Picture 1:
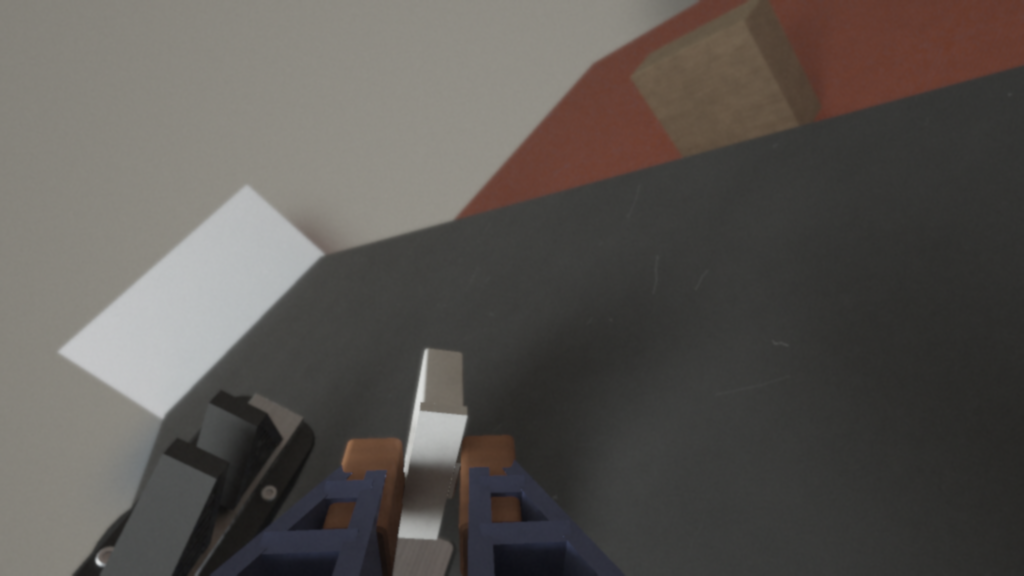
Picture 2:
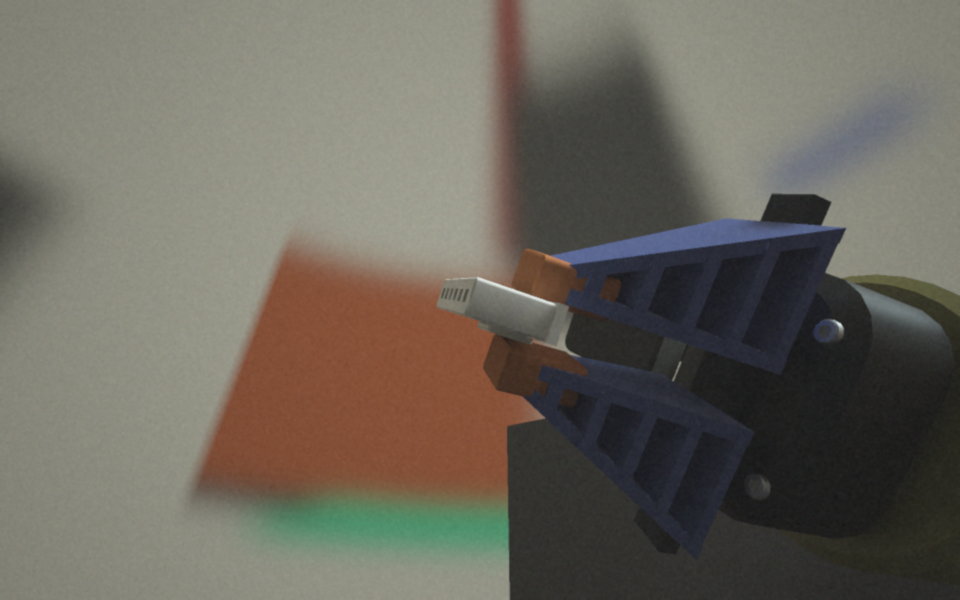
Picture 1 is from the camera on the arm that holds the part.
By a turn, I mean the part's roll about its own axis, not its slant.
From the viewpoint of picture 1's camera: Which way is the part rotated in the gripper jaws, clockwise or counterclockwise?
clockwise
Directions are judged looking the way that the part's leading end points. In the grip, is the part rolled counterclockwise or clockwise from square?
clockwise
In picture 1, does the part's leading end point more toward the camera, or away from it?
away
